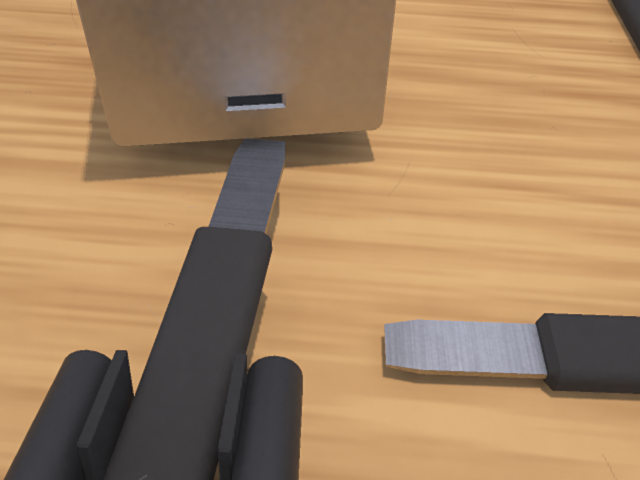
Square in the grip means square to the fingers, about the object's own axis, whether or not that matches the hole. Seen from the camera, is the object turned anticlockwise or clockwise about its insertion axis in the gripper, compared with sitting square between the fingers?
Anticlockwise
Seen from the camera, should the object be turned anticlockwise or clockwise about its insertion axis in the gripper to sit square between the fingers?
Clockwise
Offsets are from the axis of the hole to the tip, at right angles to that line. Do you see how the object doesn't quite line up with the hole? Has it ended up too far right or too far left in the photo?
It's ended up too far right.
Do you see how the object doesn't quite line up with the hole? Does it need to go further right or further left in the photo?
It needs to go further left.
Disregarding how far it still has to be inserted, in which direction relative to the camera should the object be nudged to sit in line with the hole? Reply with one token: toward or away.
toward
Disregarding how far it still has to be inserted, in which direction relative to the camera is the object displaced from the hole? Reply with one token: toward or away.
away
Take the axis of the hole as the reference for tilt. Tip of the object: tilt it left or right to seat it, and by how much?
Left by 16°
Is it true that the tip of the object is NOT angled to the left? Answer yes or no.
yes
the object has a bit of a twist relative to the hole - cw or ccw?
ccw
